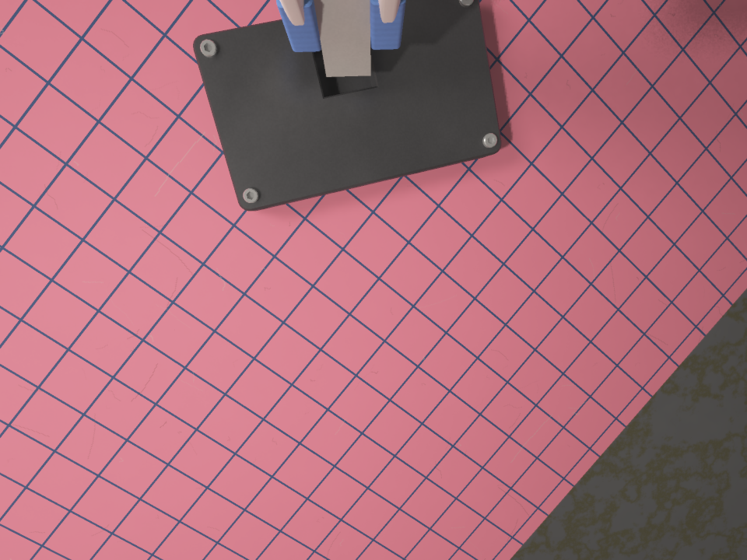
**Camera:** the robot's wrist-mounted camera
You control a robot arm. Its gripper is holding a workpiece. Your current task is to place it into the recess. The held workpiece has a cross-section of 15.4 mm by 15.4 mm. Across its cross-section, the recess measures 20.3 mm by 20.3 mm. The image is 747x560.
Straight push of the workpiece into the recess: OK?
Not yet. Tilt the workpiece's top 13° right and 20° closer to the camera, pivoting on its tip. Twist it 13° counterclockwise, as seen from its top. Then guide it straight in.

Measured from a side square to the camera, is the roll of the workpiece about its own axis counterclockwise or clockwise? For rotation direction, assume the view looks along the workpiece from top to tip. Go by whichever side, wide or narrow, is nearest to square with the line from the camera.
Clockwise

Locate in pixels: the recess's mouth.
(344, 62)

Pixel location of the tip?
(348, 58)

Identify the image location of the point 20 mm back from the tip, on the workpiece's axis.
(344, 7)

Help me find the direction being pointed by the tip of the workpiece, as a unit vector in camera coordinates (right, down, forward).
[0.02, 0.22, 0.97]

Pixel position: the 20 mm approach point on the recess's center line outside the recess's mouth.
(348, 39)

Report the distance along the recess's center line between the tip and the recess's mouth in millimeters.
7 mm

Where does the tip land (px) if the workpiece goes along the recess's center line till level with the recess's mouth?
(346, 65)
